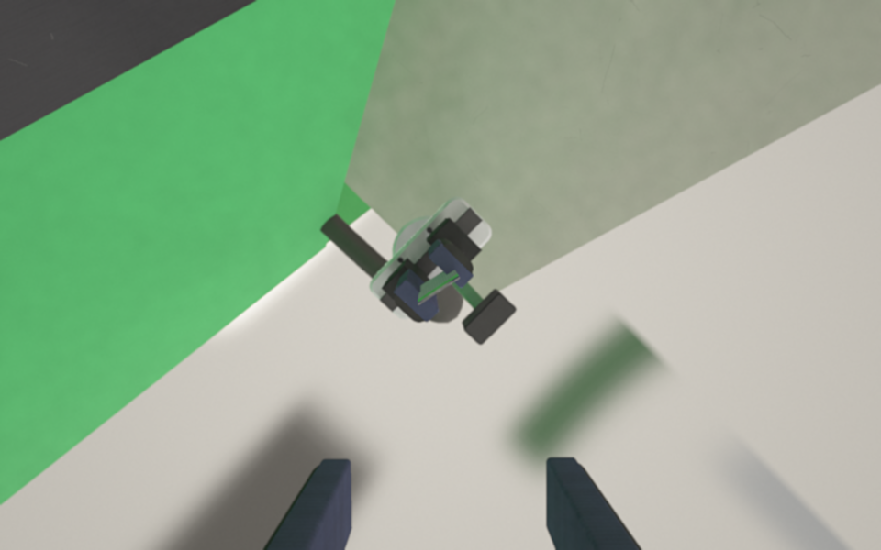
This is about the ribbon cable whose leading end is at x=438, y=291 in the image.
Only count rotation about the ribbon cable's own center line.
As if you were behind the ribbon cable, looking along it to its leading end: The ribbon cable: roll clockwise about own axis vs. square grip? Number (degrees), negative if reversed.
-12.1
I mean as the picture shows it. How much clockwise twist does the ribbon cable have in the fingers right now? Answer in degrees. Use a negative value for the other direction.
12.1
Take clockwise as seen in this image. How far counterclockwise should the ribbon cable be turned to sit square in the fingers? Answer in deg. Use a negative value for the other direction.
12.1
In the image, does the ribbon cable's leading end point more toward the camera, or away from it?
Toward
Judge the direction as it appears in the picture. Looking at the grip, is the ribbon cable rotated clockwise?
Yes
